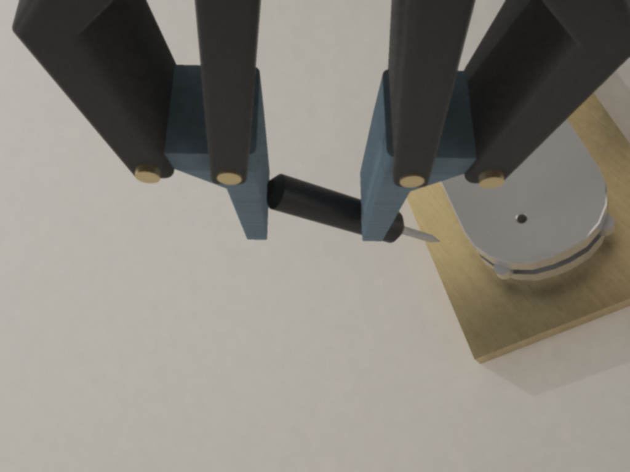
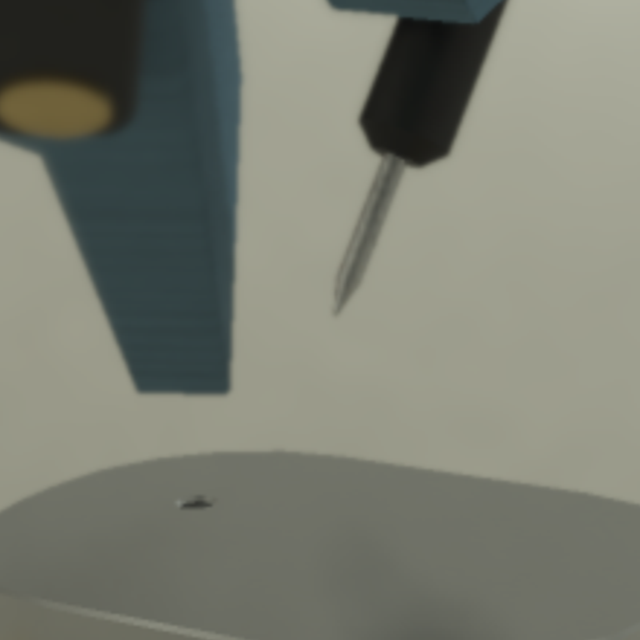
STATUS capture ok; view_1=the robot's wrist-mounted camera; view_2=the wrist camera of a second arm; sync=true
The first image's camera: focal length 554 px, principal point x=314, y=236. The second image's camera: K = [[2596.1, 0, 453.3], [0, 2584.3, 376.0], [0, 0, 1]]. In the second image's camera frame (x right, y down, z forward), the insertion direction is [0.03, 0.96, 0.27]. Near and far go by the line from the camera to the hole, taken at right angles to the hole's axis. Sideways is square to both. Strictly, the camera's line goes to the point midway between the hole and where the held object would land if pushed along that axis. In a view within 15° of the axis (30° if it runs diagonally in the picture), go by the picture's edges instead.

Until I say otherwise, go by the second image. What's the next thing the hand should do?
Tilt the held part's upper end 24° left and 19° toward the camera, pivoting on its lower end. Move the held part 13 mm left and 20 mm toward the camera. Then push it straight in.
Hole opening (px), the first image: x=521, y=218
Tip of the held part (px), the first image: x=439, y=241
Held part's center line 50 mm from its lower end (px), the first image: x=292, y=196
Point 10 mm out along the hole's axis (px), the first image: x=516, y=204
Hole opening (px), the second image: x=196, y=502
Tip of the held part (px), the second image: x=334, y=316
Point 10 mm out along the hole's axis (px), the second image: x=189, y=389
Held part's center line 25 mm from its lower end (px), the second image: x=430, y=66
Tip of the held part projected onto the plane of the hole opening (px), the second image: x=339, y=429
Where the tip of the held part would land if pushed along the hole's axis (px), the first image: x=449, y=253
